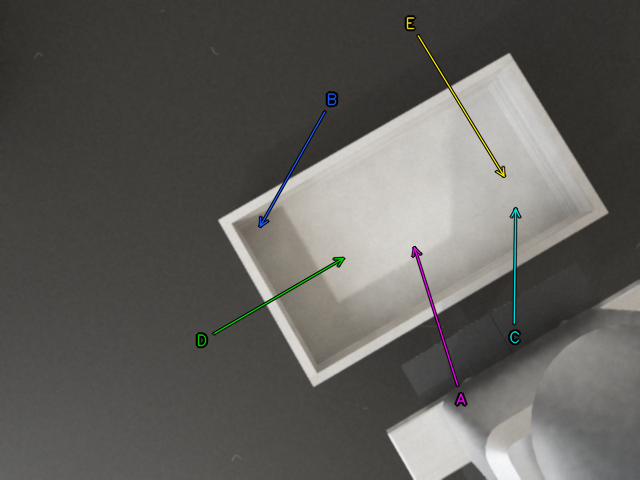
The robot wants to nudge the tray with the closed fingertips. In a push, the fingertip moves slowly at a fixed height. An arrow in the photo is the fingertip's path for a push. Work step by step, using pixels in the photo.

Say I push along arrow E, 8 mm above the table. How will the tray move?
Center of mass: [406, 221]
Path: [418, 35] to [504, 176]
Looking along the push, its line passes 52 mm left of the center of mass.
Pushing on the left turns it clockwise.
Answer: It slides, and turns clockwise by about 30° (seen from above).
